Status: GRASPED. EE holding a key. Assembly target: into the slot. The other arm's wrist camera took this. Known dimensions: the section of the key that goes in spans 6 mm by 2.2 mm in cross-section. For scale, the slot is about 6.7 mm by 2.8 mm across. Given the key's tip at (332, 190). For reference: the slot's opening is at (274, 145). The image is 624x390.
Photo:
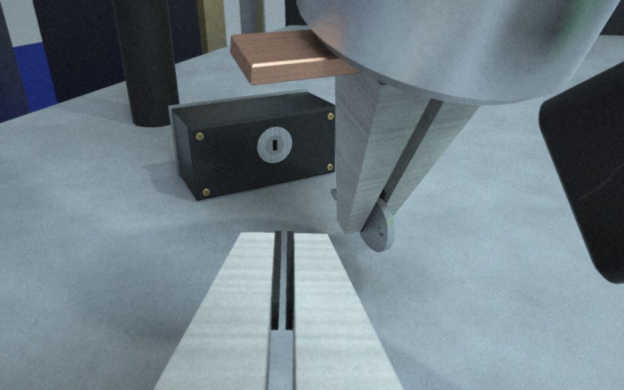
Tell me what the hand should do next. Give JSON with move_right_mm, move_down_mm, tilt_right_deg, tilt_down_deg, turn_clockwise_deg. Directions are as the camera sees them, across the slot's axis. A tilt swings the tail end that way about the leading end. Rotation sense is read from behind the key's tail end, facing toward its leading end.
{"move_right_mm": 0.1, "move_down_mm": 0.0, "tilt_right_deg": 0, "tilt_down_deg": 0, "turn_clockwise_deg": 0}
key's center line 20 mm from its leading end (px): (355, 208)
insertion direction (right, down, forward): [-0.45, -0.39, 0.80]
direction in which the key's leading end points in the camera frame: [-0.46, -0.39, 0.80]
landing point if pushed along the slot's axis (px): (274, 145)
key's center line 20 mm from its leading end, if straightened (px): (355, 208)
